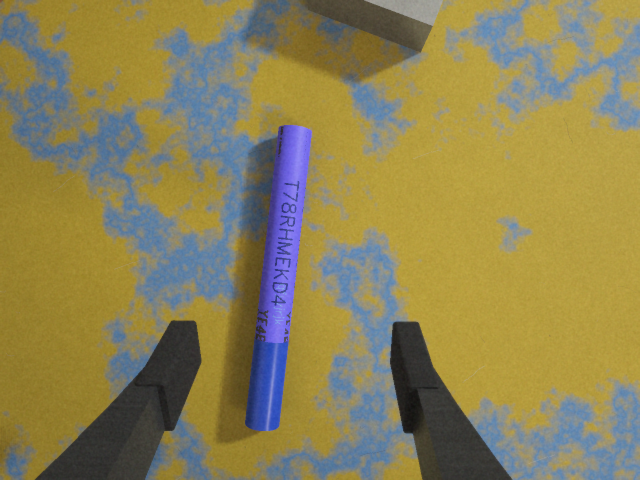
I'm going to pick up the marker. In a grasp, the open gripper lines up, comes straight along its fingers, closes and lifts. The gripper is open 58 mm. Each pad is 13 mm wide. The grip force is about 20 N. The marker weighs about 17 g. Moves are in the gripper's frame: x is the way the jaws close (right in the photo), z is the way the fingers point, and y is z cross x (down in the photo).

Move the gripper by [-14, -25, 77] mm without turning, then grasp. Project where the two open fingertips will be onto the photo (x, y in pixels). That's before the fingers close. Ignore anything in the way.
[208, 188] and [339, 188]

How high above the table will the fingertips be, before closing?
24 mm

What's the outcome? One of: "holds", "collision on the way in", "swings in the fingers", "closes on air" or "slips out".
closes on air
